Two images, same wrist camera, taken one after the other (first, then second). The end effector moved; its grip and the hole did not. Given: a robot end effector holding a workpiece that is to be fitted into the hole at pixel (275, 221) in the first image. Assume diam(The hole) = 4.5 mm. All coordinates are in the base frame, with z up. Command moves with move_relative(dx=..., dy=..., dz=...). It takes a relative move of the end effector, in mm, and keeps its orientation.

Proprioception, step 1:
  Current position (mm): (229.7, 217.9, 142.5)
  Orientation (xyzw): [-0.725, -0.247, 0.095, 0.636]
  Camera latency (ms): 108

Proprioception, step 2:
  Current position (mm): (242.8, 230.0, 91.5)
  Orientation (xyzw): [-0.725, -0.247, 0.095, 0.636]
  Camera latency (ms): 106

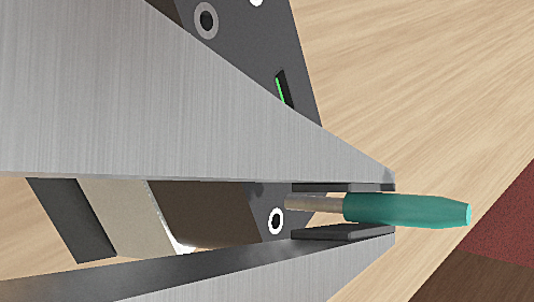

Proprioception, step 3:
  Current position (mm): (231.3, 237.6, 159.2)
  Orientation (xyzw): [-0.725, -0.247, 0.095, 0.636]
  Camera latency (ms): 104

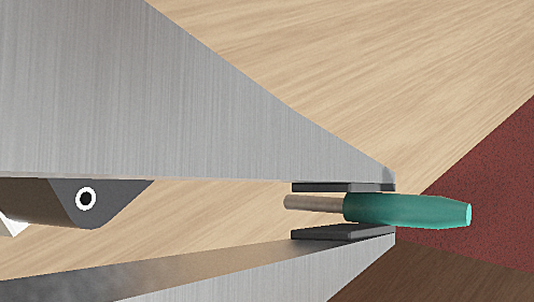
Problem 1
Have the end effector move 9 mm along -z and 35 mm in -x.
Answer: move_relative(dx=-35.0, dy=0.0, dz=-9.0)

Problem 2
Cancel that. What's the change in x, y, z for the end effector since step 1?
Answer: (1.6, 19.7, 16.7)

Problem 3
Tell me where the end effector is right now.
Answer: (231.3, 237.6, 159.2)
